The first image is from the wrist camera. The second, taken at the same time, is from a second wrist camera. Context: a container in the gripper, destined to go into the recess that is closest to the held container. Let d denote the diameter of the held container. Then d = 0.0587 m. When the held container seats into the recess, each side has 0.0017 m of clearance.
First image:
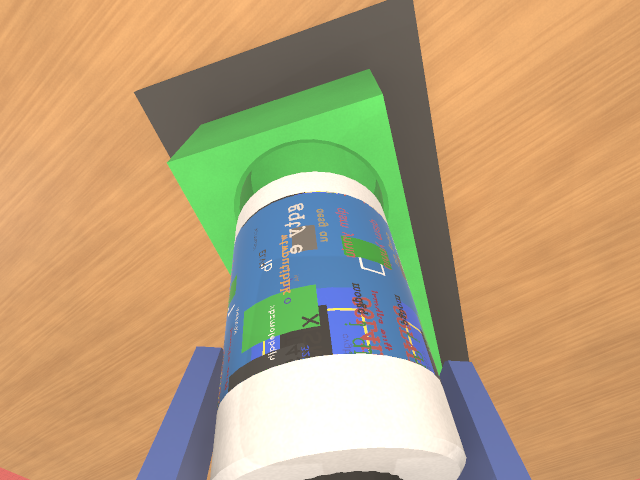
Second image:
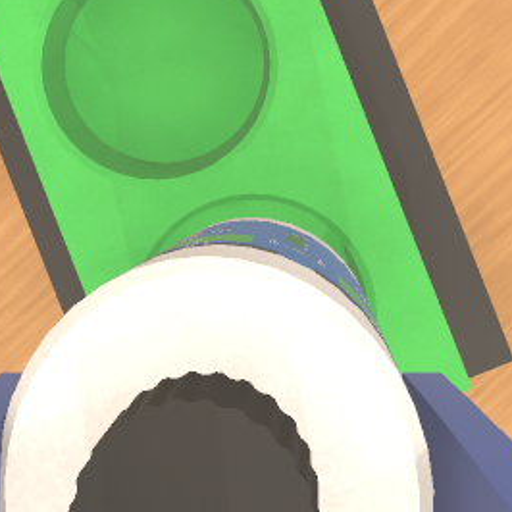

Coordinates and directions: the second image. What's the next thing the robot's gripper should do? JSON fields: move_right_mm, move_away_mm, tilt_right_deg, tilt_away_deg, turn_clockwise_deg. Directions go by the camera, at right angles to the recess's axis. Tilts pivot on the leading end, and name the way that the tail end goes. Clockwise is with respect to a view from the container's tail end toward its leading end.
{"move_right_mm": 0.5, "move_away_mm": 0.0, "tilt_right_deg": 6, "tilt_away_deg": 10, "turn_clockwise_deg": 0}
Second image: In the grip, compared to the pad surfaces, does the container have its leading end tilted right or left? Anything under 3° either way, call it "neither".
right
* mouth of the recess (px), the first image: (311, 214)
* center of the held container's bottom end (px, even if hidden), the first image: (311, 231)
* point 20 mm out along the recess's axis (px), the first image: (309, 240)
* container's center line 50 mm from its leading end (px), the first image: (323, 340)
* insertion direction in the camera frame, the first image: [0.01, -0.55, 0.83]
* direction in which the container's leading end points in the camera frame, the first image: [-0.09, -0.68, 0.73]
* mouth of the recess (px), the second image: (254, 316)
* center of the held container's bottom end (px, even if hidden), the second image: (254, 337)
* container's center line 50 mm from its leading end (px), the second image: (235, 397)
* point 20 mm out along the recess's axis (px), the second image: (257, 346)
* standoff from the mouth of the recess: 13.7 mm
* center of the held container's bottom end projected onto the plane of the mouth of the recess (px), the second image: (252, 317)
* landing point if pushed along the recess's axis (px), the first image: (312, 214)
